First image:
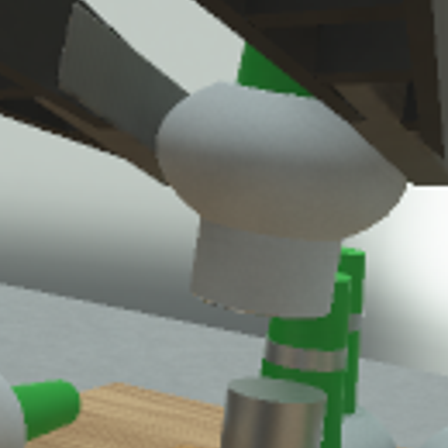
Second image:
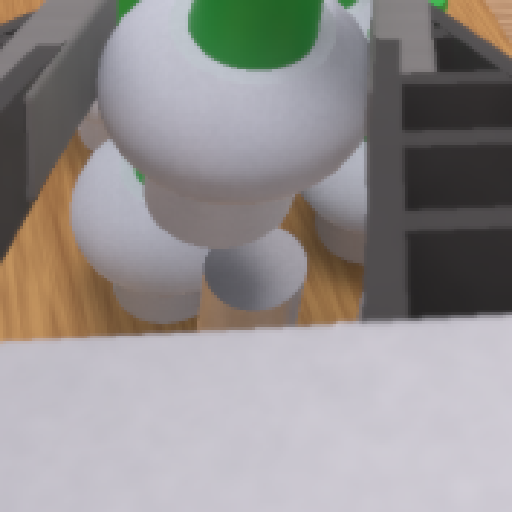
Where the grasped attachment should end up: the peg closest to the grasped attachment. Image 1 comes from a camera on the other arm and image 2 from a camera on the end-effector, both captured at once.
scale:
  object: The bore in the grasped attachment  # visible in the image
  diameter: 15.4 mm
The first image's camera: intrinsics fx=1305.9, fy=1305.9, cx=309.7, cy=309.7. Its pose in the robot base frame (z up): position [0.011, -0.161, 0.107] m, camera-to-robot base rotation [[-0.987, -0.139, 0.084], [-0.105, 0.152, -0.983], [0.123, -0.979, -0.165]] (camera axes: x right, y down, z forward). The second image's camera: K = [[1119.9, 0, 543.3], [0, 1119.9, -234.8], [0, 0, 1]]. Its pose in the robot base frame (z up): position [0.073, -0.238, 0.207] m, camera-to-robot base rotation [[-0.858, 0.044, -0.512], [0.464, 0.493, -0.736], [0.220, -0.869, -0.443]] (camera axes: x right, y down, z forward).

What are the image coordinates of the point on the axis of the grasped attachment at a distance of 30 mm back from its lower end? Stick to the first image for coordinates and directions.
(293, 93)
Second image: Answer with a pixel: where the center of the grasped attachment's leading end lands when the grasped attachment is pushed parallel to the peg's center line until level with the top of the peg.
(213, 241)
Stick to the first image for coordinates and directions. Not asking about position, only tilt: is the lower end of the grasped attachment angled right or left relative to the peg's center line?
left
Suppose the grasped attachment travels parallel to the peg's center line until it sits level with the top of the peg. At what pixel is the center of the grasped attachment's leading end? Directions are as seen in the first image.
(250, 377)
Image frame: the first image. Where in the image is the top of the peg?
(277, 390)
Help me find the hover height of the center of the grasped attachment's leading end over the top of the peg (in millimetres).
11.3 mm
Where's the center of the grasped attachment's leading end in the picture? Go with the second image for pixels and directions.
(220, 186)
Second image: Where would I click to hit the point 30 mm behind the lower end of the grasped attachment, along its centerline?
(254, 24)
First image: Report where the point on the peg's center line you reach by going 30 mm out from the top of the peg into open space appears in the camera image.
(303, 178)
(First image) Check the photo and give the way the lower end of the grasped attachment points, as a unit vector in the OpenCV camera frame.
[-0.17, 0.97, 0.20]
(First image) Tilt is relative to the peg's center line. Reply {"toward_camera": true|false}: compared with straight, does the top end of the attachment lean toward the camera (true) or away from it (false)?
{"toward_camera": true}
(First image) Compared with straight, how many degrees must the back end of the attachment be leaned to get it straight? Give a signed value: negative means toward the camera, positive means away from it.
+2°
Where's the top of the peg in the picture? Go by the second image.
(256, 265)
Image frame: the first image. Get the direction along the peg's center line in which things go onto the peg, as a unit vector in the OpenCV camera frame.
[-0.12, 0.98, 0.16]
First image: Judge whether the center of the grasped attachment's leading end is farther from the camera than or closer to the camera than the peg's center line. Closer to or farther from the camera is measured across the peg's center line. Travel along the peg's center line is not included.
farther
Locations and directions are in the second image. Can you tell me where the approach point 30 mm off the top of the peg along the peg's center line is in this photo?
(280, 111)
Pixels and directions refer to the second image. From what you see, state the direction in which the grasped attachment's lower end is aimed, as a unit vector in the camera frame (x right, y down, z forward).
[-0.27, 0.86, 0.44]
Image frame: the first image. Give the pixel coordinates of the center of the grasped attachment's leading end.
(259, 301)
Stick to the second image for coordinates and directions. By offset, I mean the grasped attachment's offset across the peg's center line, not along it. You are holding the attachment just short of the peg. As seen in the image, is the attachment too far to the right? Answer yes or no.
No
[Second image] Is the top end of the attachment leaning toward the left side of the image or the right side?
Right side
